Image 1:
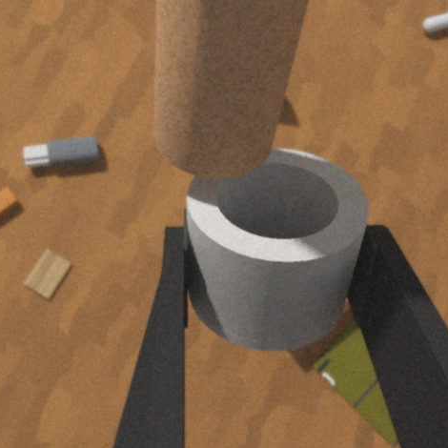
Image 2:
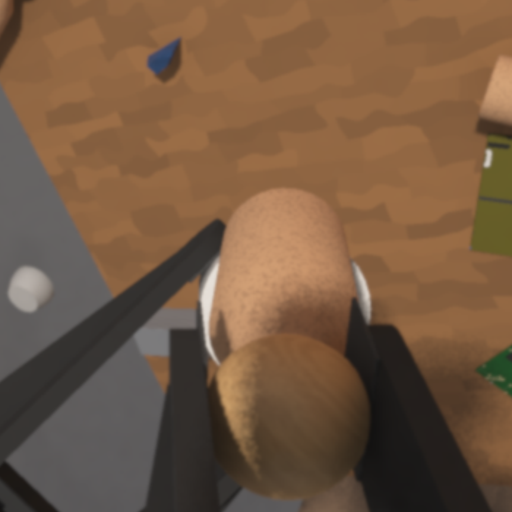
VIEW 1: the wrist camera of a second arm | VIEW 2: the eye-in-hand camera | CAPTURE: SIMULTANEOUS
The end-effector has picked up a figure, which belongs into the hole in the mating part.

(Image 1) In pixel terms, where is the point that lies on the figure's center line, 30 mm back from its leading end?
(229, 19)

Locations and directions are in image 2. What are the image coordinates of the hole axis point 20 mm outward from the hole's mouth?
(293, 335)

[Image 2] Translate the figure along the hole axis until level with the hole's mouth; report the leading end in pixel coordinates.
(279, 239)

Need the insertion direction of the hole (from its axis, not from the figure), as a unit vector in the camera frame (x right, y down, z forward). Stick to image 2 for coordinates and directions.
[0.06, -0.25, 0.97]

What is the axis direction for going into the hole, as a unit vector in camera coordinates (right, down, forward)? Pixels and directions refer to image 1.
[0.01, 0.75, 0.67]

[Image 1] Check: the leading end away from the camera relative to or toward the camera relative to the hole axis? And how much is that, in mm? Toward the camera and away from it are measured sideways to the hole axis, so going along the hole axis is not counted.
Away, 9.4 mm

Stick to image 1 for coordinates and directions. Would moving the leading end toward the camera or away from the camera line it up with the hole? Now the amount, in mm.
Toward, 9.4 mm

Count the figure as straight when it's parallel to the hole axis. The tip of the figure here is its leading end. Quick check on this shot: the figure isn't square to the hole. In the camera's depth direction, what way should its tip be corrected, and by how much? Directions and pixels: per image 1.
Toward the camera, 10°

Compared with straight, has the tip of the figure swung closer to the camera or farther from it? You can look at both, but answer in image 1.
farther

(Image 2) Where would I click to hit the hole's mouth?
(284, 313)

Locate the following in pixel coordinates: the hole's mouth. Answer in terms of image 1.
(276, 198)

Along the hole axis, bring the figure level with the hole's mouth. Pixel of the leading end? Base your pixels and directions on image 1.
(212, 169)

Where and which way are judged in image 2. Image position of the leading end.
(283, 246)

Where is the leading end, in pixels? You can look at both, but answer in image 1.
(213, 136)

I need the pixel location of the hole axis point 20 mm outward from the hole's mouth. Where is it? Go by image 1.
(286, 121)

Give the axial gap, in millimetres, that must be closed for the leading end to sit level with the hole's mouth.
9.4 mm

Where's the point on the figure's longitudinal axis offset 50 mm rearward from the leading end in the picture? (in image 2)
(284, 344)

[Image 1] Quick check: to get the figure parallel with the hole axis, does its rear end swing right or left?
Left

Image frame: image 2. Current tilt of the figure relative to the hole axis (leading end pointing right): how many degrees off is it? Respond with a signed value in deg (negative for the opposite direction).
5

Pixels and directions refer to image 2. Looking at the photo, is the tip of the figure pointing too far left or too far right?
It's pointing too far right.

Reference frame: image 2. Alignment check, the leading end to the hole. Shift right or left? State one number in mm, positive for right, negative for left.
1.9

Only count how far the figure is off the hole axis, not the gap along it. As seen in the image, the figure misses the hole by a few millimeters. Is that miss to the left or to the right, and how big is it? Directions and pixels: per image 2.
To the left, 1.9 mm
